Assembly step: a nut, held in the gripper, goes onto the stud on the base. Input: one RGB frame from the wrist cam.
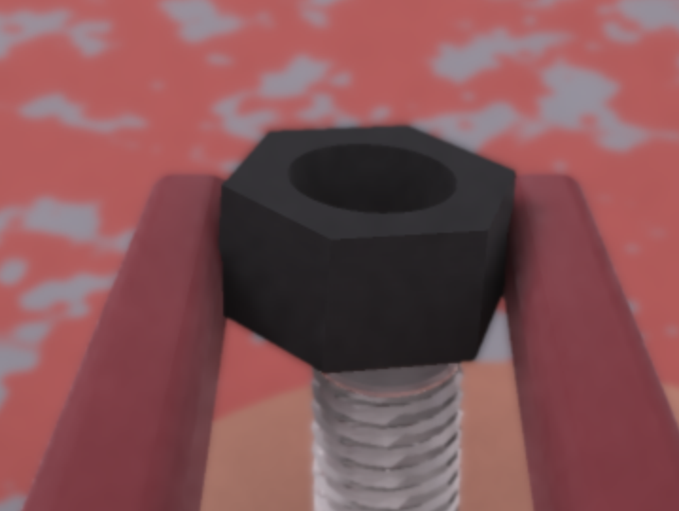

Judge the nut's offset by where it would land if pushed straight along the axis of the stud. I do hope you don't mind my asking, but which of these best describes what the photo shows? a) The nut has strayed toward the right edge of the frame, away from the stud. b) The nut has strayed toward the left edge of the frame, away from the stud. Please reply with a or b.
b
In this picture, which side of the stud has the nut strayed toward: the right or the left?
It has strayed toward the left.
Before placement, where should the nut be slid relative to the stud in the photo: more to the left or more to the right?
It should be slid more to the right.
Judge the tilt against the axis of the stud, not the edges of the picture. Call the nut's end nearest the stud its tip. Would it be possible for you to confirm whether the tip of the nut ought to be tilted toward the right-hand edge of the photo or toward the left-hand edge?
It ought to be tilted toward the right-hand edge.
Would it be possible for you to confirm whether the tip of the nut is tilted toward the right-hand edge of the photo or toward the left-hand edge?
It is tilted toward the left-hand edge.
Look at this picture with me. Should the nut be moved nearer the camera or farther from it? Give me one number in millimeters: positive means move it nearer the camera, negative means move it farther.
-3 mm
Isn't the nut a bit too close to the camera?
Yes
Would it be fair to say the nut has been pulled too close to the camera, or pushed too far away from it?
pulled
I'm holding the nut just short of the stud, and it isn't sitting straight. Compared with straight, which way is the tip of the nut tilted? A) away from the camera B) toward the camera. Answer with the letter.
B
